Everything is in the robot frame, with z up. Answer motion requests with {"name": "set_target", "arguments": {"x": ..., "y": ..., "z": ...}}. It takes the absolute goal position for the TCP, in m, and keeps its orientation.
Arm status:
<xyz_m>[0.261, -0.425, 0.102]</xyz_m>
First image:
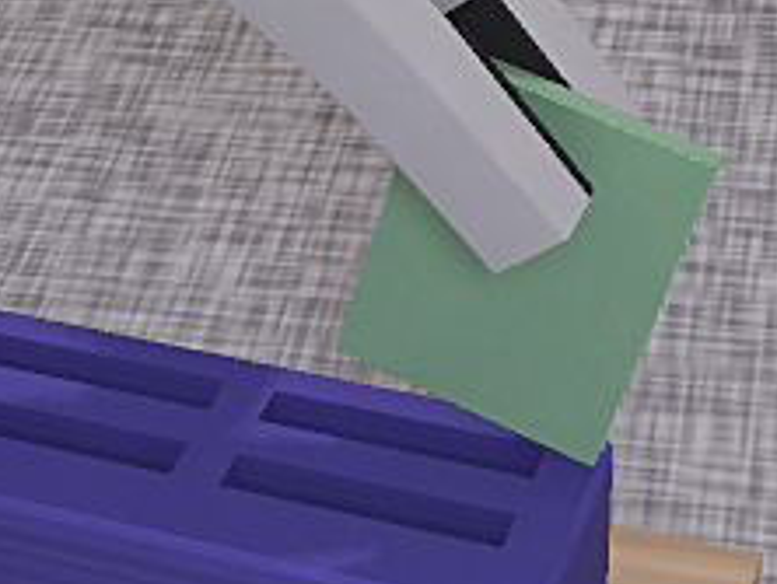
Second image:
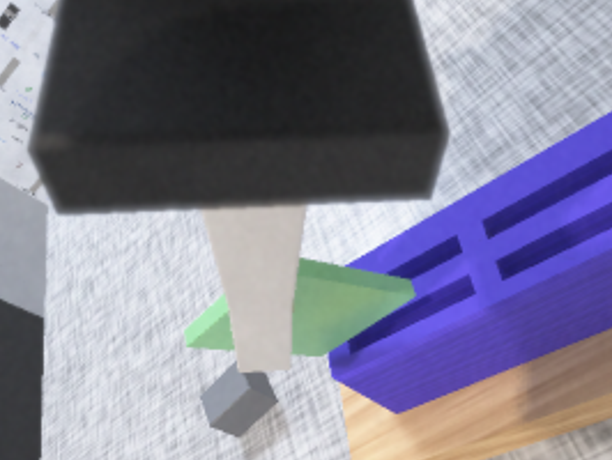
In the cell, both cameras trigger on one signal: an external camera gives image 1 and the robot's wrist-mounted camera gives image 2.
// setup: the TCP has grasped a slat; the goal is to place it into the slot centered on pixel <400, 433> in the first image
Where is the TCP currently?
[0.261, -0.425, 0.102]
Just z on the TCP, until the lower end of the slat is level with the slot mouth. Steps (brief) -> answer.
Now at [0.261, -0.425, 0.102]
Move by [0.000, 0.000, -0.008]
x: 0.261 + 0.000 = 0.261
y: -0.425 + 0.000 = -0.425
z: 0.102 - 0.008 = 0.094
Final answer: {"name": "set_target", "arguments": {"x": 0.261, "y": -0.425, "z": 0.094}}
